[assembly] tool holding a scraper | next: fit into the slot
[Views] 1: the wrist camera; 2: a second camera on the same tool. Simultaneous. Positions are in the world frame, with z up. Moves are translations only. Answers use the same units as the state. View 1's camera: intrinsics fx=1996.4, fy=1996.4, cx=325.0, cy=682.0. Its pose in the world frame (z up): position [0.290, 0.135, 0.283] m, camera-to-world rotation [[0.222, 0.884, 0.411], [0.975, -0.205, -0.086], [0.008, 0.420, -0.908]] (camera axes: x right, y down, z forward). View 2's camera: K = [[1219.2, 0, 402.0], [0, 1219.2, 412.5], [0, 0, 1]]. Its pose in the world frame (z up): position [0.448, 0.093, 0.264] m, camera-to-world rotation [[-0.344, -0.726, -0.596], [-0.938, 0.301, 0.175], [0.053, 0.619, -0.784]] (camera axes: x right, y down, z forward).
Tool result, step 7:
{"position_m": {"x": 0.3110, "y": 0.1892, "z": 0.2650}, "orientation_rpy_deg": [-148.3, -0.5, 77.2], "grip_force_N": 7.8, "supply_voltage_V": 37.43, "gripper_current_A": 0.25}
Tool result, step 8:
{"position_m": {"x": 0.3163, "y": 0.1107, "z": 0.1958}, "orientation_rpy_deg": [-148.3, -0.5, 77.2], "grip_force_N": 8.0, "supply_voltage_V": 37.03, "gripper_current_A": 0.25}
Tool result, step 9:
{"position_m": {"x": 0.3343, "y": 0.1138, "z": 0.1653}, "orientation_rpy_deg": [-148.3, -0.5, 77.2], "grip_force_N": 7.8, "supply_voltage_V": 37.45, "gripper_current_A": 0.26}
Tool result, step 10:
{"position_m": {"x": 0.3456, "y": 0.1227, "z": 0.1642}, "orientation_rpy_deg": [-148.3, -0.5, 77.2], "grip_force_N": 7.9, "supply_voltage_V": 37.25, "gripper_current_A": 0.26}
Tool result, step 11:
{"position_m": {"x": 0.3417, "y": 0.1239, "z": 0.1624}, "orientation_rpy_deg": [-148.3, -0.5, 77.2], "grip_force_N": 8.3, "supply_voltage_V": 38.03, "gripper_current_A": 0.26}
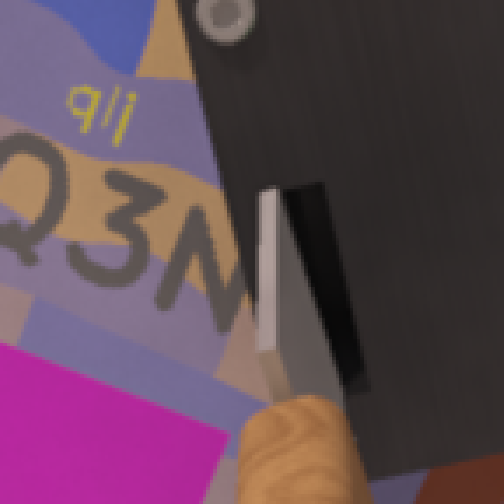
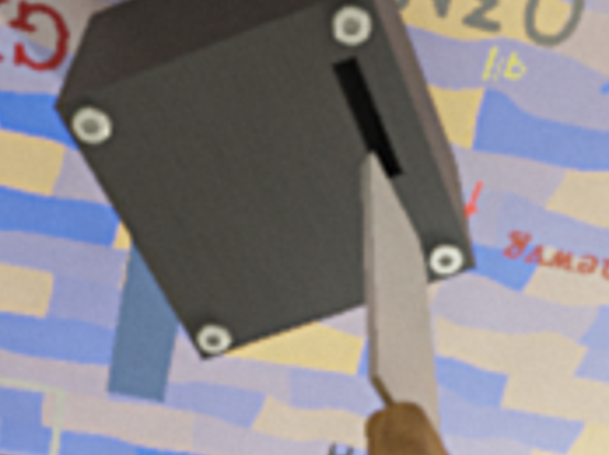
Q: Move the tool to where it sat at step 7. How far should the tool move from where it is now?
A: {"x": -0.0307, "y": 0.0653, "z": 0.1026}
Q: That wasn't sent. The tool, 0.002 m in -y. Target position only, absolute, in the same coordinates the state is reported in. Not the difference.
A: {"x": 0.3417, "y": 0.1219, "z": 0.1624}
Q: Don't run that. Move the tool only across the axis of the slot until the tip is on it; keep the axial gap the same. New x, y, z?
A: {"x": 0.3489, "y": 0.1255, "z": 0.1624}
